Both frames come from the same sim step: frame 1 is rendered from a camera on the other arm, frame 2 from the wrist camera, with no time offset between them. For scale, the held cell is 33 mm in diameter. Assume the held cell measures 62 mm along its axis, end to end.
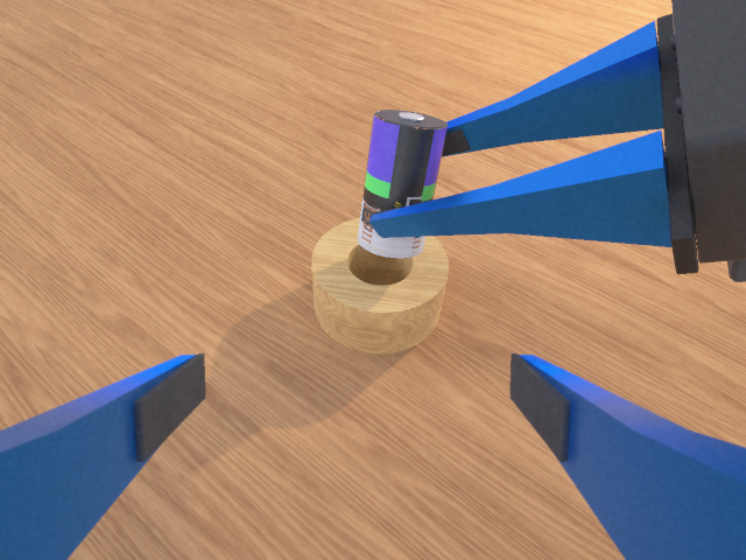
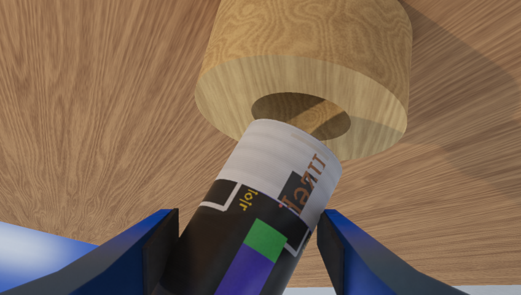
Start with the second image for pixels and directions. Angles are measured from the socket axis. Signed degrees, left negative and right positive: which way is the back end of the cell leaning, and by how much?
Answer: -18°

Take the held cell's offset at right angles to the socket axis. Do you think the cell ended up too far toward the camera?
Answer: Yes

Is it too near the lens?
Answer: Yes

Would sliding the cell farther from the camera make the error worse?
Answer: No
